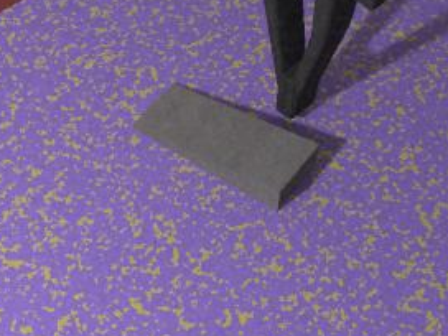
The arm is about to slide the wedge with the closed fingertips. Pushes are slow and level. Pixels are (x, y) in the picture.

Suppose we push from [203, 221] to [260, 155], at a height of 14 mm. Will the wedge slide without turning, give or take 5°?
No
